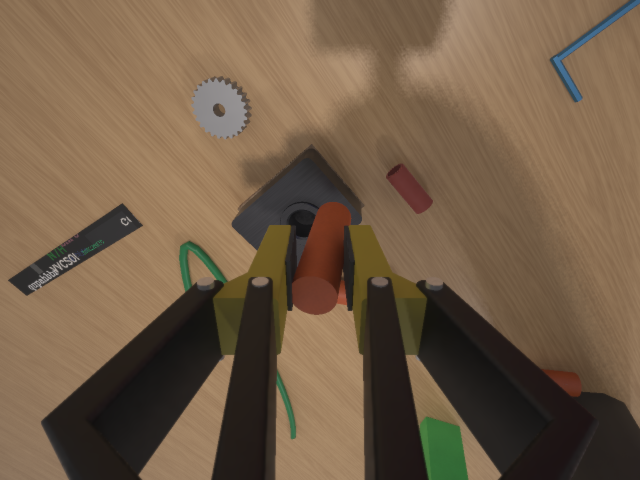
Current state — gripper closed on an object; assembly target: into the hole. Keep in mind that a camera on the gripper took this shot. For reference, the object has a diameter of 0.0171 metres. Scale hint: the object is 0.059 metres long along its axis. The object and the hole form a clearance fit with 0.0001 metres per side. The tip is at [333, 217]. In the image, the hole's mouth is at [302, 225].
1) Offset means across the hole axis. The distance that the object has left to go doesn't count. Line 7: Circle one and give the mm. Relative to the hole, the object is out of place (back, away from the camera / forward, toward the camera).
Forward, toward the camera, 20.6 mm
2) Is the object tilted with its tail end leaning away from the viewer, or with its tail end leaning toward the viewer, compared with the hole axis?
Away
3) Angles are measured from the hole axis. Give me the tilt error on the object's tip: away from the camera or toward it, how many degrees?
Toward the camera, 4°
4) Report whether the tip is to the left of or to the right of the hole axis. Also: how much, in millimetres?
Right, 15.4 mm
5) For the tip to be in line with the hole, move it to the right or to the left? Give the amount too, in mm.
Left, 15.4 mm
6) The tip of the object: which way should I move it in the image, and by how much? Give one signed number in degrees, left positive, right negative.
4°
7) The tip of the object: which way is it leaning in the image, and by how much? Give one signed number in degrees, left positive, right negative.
-4°
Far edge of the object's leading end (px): [330, 232]
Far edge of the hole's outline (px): [300, 237]
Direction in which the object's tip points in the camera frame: [0.15, -0.51, 0.85]
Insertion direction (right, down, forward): [0.07, -0.47, 0.88]
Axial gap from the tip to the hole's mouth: 27.3 mm
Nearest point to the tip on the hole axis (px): [296, 247]
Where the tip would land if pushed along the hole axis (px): [335, 197]
